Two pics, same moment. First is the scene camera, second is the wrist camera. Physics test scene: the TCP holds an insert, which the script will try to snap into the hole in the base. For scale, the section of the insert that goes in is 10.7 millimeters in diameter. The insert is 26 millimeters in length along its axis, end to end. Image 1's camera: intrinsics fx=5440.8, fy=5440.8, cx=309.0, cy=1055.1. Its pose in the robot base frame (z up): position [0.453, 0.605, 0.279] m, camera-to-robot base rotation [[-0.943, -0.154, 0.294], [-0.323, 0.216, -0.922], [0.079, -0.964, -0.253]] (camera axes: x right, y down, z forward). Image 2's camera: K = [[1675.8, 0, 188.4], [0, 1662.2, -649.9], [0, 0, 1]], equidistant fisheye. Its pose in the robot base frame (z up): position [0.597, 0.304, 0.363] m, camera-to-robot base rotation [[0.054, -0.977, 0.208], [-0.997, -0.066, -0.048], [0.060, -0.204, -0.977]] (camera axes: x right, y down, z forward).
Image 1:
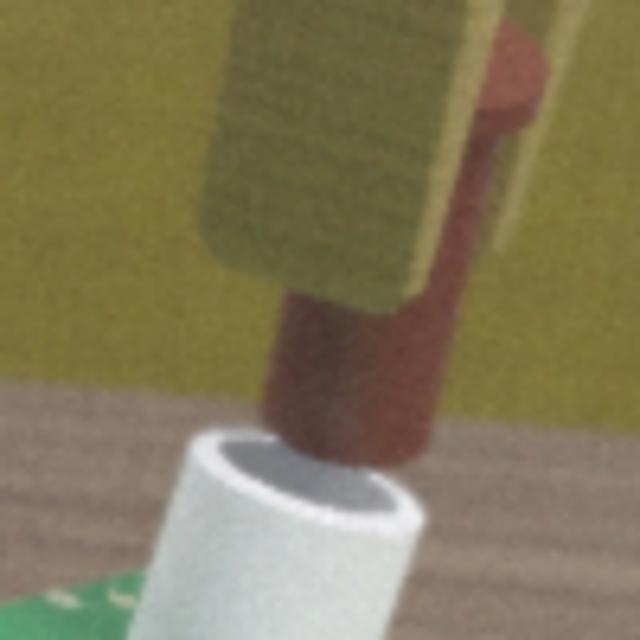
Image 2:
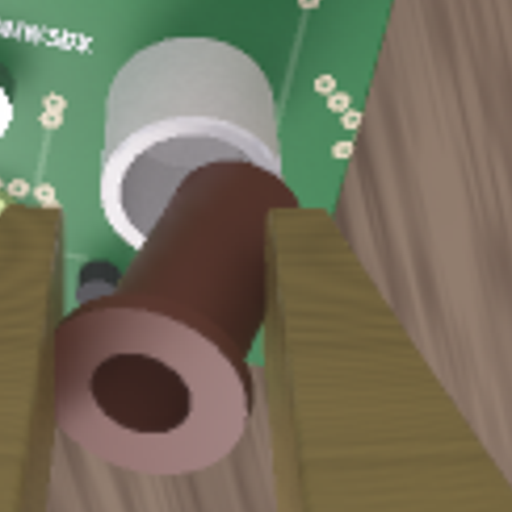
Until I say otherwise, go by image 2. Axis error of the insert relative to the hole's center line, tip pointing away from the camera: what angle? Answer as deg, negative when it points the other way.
3
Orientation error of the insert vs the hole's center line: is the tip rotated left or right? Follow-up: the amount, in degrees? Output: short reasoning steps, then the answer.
Tip at (237, 216)
20 mm back along its center line: (164, 350)
If it were straight, that would be at (247, 365)
The difference has a component of 82.0 px left
At about 14.6 px/mm, that's 82.0 / 14.6 = 5.6 mm
Its back end leans asin(5.6 / 20) = 16° that way, so its tip points right
So: 16 degrees right
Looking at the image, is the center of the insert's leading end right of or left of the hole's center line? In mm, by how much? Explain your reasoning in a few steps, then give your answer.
Tip at (237, 216), hole at (192, 194)
Gap along the axis ≈ 3.1 mm
Pushed straight in, it lands at (236, 197)
Its miss has a component of 44.2 px right
Scale that way ≈ 12.43 px/mm
Offset = 44.2 / 12.43 = 3.6 mm
So: 3.6 mm right
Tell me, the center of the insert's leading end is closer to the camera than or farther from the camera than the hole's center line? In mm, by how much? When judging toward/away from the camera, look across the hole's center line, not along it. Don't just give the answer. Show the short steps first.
Image 2: tip at (237, 216), hole at (192, 194)
Image 1: tip at (345, 422), hole at (308, 476)
Let g be the gap along the axis, d the offset away from image 2's camera, and s the offset to the right in image 2
s ≈ 3.6 mm
In image 2 it looks 2.0 mm out along the axis: 0.54 g + 0.84 d - 0.02 s = 2.0
In image 1 it looks 3.8 mm out along the axis: 0.97 g - 0.04 d + 0.26 s = 3.8
Solving: g = 3.0 mm, d = 0.6 mm
So: 0.6 mm farther
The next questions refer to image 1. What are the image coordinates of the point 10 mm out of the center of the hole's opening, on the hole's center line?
(361, 323)
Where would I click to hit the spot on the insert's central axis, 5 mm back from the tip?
(360, 351)
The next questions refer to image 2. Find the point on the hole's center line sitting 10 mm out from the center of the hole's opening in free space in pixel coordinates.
(193, 261)
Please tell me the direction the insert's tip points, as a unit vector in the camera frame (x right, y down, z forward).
[0.28, -0.01, 0.96]
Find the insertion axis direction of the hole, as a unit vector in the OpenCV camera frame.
[-0.01, -0.06, 1.00]
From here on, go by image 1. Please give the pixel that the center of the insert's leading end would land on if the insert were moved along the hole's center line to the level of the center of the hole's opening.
(329, 468)
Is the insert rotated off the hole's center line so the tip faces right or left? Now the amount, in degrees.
6 degrees right
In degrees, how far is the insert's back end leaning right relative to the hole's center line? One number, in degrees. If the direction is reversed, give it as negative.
-6
